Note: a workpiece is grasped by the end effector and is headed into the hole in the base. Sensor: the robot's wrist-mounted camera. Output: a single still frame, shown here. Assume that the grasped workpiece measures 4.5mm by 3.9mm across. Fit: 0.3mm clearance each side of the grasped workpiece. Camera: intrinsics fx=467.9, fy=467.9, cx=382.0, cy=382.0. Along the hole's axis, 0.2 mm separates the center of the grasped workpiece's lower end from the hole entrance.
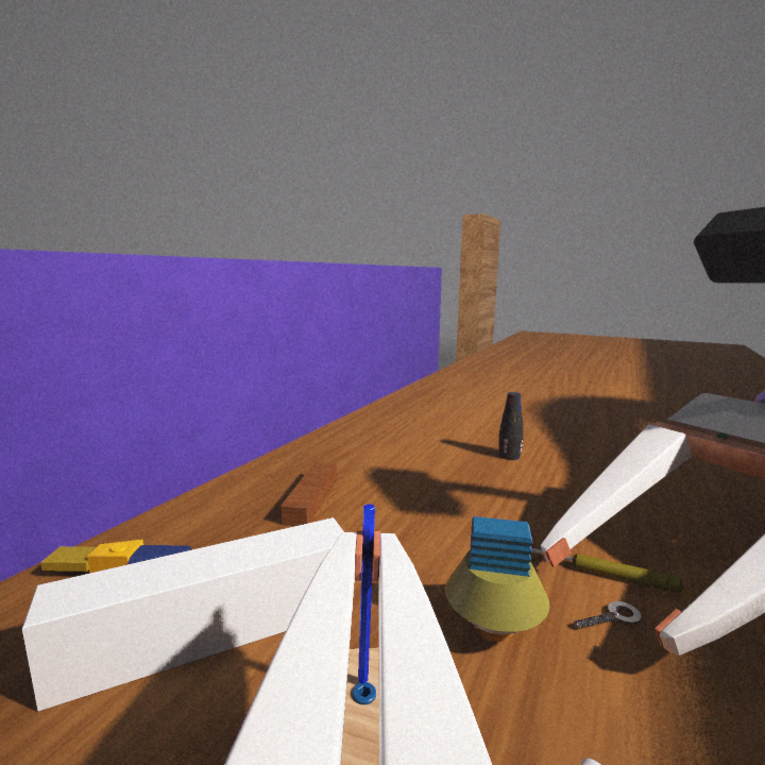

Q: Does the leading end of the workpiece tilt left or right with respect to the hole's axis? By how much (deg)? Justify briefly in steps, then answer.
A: Leading end at (363, 679)
50 mm back along its center line: (366, 576)
If it were straight, that would be at (363, 573)
The difference has a component of 3.7 px right
At about 2.58 px/mm, that's 3.7 / 2.58 = 1.4 mm
Its tail end leans asin(1.4 / 50) = 2° that way, so its leading end points left
Answer: 2 degrees left

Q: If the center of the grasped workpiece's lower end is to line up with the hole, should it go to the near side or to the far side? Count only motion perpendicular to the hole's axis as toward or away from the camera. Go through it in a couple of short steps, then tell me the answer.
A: Leading end at (363, 679), hole at (364, 691)
Gap along the axis ≈ 0.2 mm
Pushed straight in, it lands at (363, 680)
Its miss has a component of 11.1 px to the far side
Scale that way ≈ 2.1 px/mm
Offset = 11.1 / 2.1 = 5.3 mm
Answer: Near side

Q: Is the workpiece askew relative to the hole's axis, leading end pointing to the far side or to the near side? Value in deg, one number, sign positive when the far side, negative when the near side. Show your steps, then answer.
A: Leading end at (363, 679)
50 mm back along its center line: (366, 576)
If it were straight, that would be at (363, 573)
The difference has a component of 3.2 px to the near side
At about 1.62 px/mm, that's 3.2 / 1.62 = 2.0 mm
Its tail end leans asin(2.0 / 50) = 2° that way, so its leading end points to the far side
Answer: +2

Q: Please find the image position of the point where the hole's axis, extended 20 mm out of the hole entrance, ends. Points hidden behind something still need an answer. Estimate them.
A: (364, 649)

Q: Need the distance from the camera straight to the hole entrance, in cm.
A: 22.6 cm

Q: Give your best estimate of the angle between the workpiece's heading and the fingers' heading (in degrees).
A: 90

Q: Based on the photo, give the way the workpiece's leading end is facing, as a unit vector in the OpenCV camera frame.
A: [-0.04, 0.96, 0.26]

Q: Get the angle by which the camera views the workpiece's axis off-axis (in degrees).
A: 42

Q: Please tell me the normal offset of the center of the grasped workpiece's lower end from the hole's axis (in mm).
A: 5.3
